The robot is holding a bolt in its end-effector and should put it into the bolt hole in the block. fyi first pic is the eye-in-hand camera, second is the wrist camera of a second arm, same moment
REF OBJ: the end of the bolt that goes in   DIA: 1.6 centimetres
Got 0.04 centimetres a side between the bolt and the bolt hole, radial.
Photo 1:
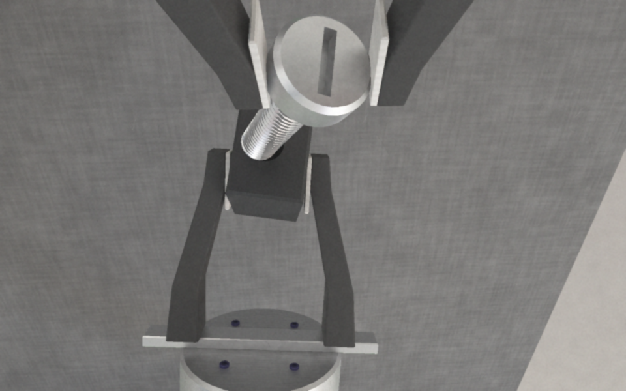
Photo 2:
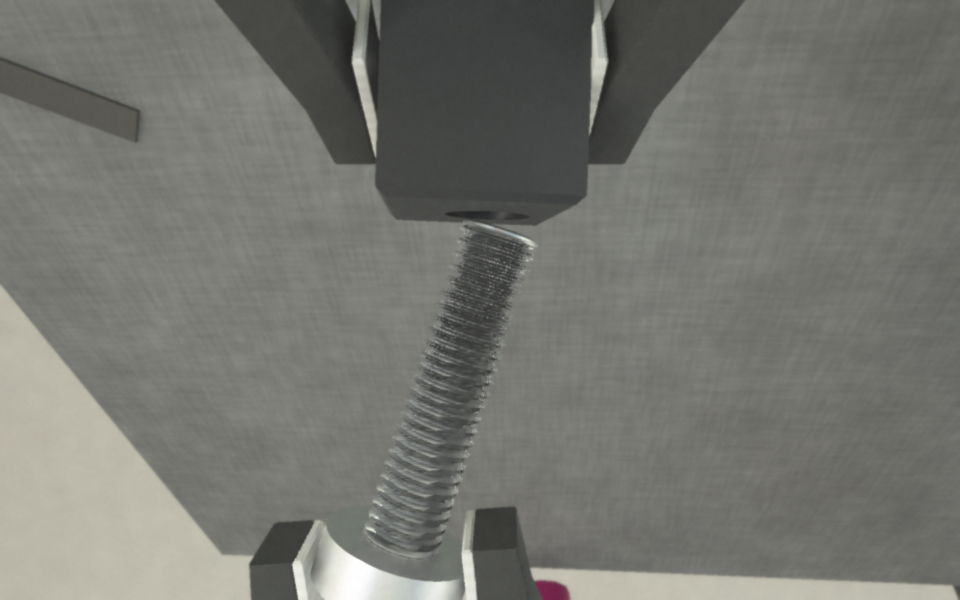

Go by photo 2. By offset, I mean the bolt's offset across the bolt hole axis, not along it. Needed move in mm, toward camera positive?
-1.4 mm
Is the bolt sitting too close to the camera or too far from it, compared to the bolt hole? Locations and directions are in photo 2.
Too close
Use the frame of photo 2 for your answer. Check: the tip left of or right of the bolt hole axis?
right
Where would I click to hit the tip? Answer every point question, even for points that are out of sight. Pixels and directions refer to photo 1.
(258, 143)
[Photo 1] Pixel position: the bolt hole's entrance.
(265, 143)
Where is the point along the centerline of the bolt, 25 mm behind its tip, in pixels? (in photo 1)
(274, 124)
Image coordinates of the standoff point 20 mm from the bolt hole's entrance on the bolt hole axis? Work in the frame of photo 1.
(264, 126)
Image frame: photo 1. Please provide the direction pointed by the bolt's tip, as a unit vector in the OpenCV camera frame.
[-0.37, 0.19, 0.91]
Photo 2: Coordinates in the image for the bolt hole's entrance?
(487, 215)
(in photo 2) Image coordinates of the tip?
(501, 230)
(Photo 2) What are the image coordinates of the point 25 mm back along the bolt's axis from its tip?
(462, 351)
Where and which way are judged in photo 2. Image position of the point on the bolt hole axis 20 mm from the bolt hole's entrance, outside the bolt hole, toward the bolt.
(483, 316)
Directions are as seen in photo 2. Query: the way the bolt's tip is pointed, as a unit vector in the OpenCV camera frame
[0.31, -0.95, -0.03]
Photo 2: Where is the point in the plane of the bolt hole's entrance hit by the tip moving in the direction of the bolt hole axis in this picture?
(501, 215)
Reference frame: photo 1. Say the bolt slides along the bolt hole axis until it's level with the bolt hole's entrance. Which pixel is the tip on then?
(258, 145)
